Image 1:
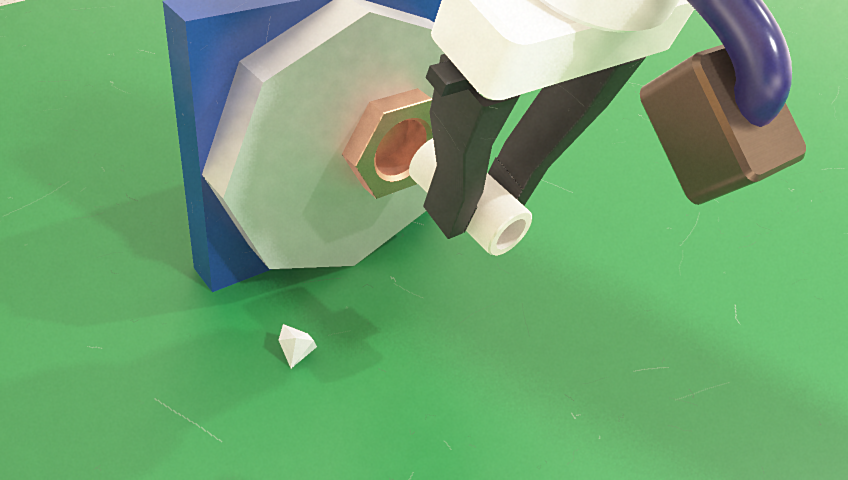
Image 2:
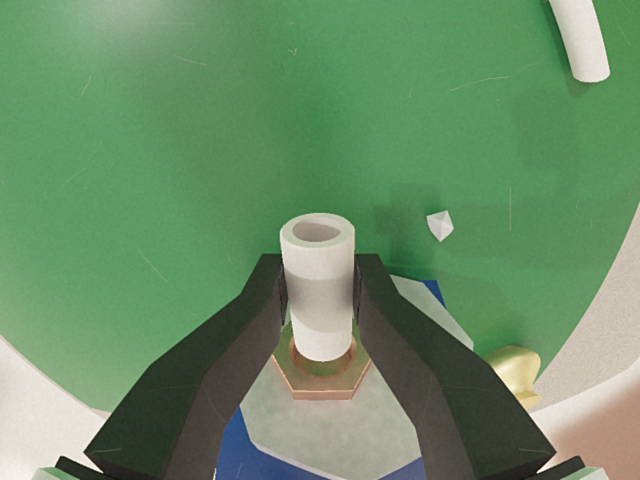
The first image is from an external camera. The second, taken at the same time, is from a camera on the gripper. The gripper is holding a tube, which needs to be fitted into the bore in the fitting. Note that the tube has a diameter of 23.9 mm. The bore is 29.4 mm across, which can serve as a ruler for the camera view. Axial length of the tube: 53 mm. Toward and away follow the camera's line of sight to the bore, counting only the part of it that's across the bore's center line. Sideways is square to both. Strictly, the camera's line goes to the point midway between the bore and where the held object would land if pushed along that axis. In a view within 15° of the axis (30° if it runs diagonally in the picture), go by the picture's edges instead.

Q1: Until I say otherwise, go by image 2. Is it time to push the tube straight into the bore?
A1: Not yet. Tilt the tube's rear end 7° closer to the camera, pivoting on its tip. Shift the tube 7 mm farther from the camera. Then push it straight in.
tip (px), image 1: (430, 158)
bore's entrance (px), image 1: (403, 150)
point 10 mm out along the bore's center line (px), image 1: (416, 160)
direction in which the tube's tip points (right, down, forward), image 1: [-0.61, -0.63, 0.47]
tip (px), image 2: (323, 338)
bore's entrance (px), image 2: (322, 348)
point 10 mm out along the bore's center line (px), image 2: (322, 337)
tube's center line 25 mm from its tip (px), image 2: (320, 295)
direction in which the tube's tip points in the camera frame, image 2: [0.04, 0.86, 0.51]
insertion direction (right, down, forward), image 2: [0.01, 0.79, 0.62]
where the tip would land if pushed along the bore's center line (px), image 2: (323, 360)
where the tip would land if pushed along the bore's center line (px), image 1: (404, 137)

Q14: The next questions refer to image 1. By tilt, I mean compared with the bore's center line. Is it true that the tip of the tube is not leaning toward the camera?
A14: No

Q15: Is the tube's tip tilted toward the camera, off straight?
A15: Yes.

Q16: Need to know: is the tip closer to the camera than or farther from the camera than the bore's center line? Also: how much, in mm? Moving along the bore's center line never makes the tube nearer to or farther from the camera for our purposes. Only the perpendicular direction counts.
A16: 5 mm closer

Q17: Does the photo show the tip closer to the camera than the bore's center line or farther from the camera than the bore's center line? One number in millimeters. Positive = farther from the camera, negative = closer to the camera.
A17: -5
